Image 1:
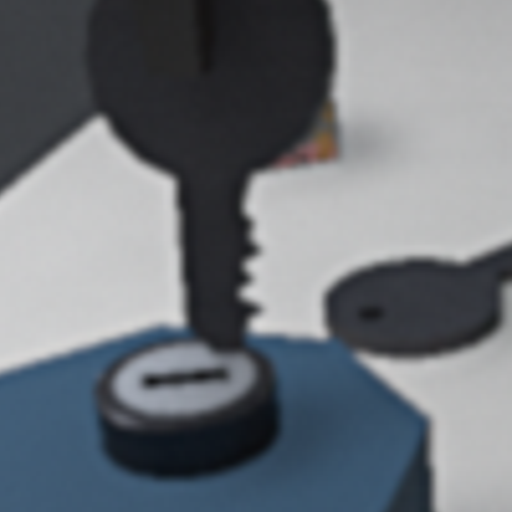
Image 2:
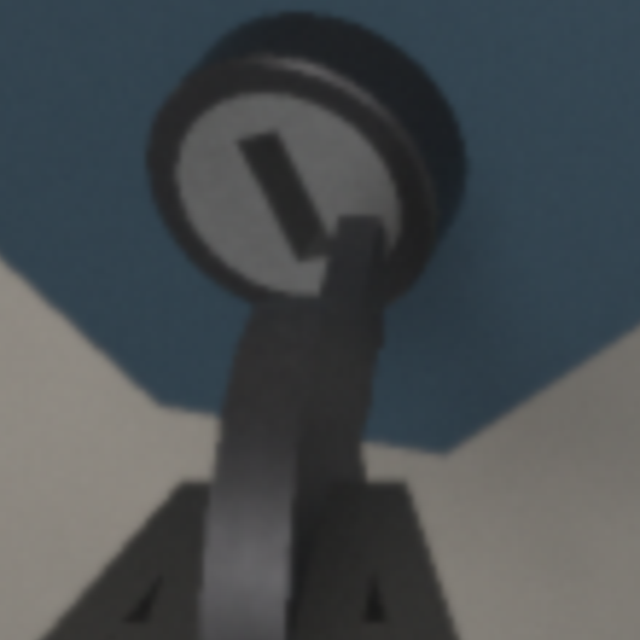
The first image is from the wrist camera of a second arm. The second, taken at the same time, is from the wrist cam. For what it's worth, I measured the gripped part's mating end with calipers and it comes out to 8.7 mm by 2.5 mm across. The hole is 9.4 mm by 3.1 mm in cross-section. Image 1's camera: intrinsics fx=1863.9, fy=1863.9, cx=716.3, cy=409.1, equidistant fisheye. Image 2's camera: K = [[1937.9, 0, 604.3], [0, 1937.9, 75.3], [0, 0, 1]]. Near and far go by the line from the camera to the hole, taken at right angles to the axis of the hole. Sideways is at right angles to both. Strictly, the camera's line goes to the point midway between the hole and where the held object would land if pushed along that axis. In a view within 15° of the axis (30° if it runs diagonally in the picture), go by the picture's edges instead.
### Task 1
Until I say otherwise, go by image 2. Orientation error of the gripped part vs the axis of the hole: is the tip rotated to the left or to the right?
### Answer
left
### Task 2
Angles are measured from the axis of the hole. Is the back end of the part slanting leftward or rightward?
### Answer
It slants rightward.
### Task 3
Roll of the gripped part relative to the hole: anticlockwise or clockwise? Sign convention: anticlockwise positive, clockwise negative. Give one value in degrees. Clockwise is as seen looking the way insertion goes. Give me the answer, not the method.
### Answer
-21
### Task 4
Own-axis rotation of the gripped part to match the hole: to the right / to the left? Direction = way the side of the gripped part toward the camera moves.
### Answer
left
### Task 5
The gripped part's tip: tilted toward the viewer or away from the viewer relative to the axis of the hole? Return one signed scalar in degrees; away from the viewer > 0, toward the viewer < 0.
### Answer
10
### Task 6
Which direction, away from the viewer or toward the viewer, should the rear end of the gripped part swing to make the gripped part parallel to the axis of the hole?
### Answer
away
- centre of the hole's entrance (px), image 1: [184, 378]
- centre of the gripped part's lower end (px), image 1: [228, 352]
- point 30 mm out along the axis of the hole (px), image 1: [156, 106]
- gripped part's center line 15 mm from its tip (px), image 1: [218, 212]
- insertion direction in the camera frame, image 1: [-0.03, 0.87, 0.50]
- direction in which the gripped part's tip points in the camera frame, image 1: [0.01, 0.96, 0.28]
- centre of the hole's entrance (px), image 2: [287, 197]
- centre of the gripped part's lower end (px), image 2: [368, 253]
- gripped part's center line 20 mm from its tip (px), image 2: [326, 441]
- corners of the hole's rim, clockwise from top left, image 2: [234, 139], [277, 128], [339, 253], [297, 263]
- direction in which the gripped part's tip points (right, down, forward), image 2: [0.00, -0.42, 0.91]
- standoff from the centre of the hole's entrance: 0.5 mm
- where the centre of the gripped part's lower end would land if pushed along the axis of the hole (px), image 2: [370, 248]
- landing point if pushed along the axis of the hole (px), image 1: [228, 356]
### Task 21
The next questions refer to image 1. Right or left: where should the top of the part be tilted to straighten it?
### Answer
left
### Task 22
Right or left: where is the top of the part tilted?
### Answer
right
